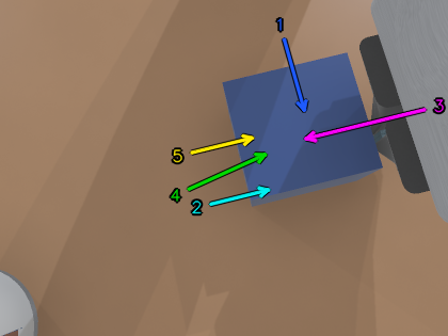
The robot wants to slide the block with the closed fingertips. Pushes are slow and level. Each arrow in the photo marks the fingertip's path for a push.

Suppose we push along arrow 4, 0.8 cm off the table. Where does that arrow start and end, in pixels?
From (188, 189) to (264, 154)

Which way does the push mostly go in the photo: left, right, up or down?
right

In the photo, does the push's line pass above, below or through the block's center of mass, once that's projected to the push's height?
Through it

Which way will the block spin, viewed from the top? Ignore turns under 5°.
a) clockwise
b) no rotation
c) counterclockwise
b
